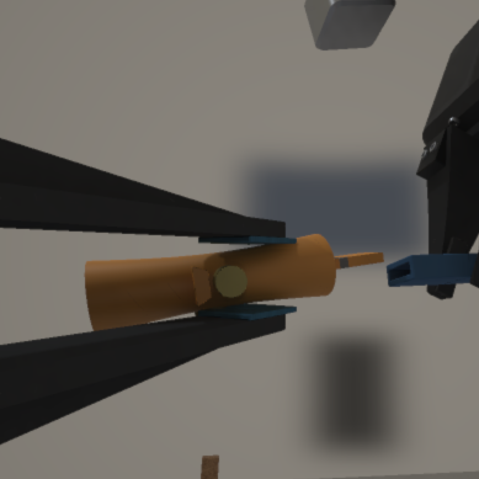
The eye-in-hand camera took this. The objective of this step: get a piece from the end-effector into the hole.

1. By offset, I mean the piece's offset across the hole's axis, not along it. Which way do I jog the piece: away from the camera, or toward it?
toward
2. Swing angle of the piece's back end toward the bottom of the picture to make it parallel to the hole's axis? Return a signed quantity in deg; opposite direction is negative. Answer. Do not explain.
-6
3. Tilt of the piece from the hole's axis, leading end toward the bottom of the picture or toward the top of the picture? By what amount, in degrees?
up, 6 deg
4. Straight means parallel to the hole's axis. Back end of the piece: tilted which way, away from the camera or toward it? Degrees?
Toward the camera, 5°
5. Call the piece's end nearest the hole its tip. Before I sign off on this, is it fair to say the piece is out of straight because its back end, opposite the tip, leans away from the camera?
No
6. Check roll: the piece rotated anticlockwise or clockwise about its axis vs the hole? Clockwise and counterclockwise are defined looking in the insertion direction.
clockwise
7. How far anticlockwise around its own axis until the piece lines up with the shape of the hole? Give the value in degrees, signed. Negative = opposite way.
11
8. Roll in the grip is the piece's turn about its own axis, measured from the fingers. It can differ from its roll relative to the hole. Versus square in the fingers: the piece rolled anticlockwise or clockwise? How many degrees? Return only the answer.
0 deg
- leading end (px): (373, 257)
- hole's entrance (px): (398, 271)
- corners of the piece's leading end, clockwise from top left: (362, 252), (382, 252), (384, 261), (363, 261)
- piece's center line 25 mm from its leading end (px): (306, 266)
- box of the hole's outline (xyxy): [388, 261, 410, 280]
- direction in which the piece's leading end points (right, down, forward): [0.92, -0.13, 0.37]
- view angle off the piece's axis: 62 deg
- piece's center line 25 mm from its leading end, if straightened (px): (303, 258)
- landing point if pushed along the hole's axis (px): (392, 256)
